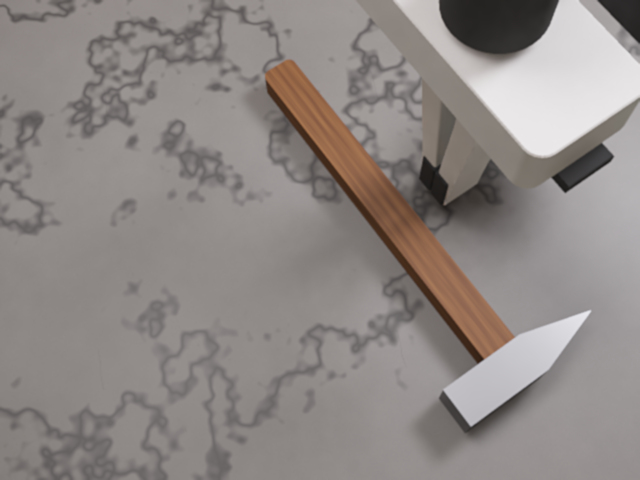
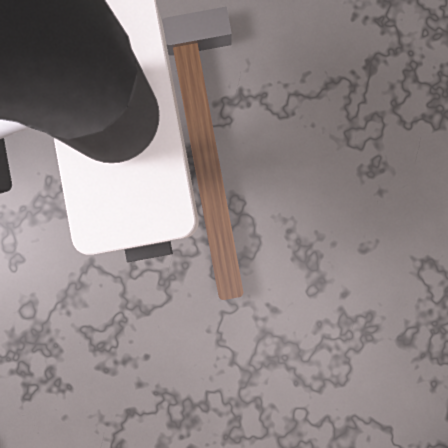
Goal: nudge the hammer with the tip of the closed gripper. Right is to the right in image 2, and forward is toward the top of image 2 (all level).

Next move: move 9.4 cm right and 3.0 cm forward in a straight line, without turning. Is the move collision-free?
No.
